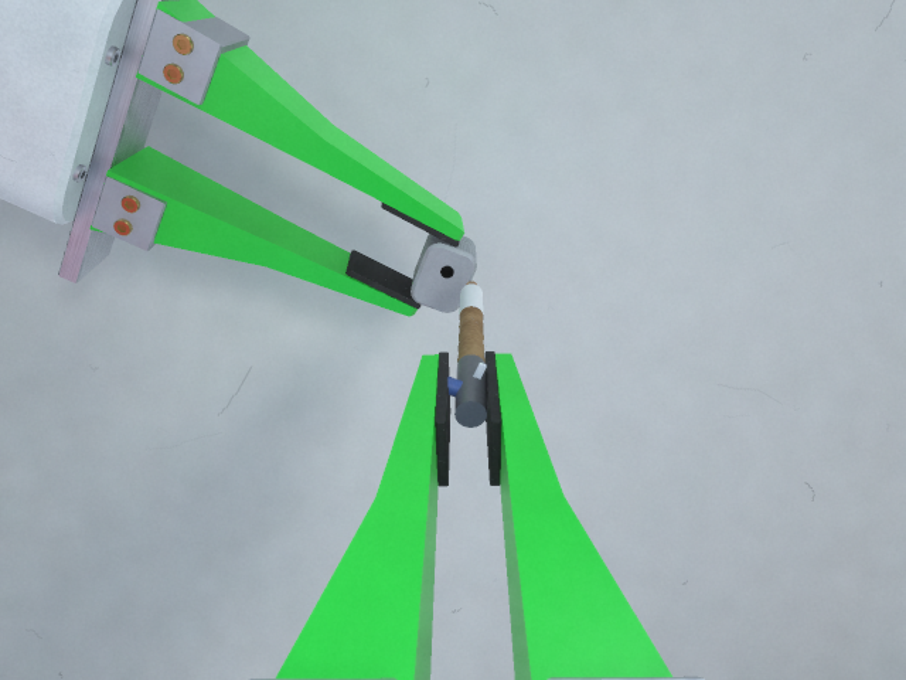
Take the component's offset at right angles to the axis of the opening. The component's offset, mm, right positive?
7.9 mm

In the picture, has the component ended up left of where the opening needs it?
No

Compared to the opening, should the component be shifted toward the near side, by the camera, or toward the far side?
Toward the near side, 2.9 mm.
